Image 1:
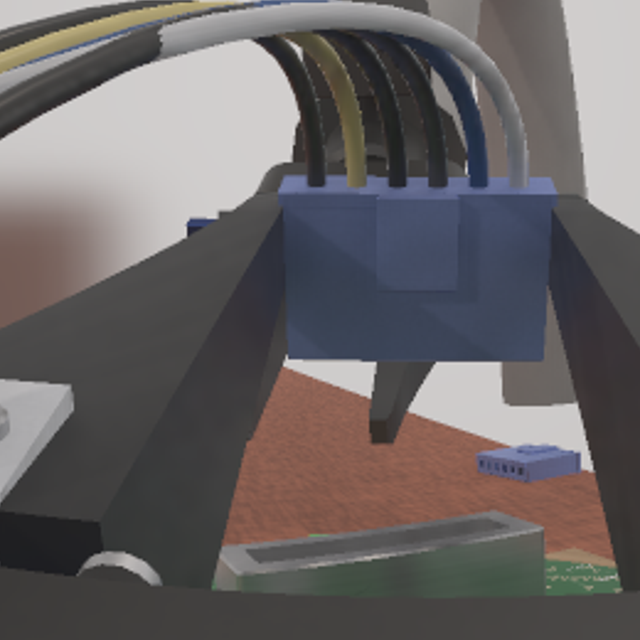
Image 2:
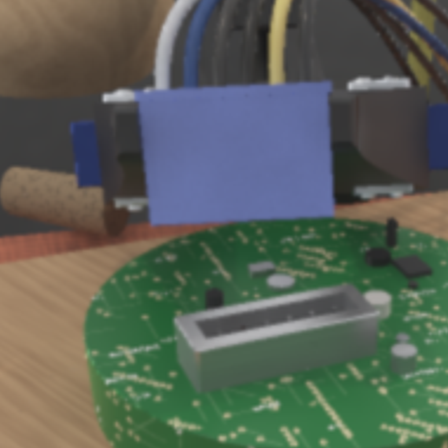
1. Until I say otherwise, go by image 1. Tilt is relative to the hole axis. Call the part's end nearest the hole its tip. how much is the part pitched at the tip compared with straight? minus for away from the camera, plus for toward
-23°
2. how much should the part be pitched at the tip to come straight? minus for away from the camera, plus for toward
+23°
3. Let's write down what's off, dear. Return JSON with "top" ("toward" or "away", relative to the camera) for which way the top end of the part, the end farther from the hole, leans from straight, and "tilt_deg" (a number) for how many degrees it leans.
{"top": "toward", "tilt_deg": 23}
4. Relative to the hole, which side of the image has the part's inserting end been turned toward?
Left
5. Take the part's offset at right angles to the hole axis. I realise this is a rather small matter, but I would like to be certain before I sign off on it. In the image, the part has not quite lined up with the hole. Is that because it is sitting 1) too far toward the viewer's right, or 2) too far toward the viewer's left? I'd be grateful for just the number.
1
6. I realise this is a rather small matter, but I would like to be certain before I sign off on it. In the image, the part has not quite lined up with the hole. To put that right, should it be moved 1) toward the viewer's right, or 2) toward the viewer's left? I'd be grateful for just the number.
2
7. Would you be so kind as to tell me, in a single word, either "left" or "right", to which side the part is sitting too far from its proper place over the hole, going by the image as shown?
right
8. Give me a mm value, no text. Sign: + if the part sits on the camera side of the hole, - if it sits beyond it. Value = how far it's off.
-9
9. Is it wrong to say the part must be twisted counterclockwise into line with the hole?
No
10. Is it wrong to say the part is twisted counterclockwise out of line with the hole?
Yes
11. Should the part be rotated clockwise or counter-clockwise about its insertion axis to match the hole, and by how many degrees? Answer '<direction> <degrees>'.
counter-clockwise 23
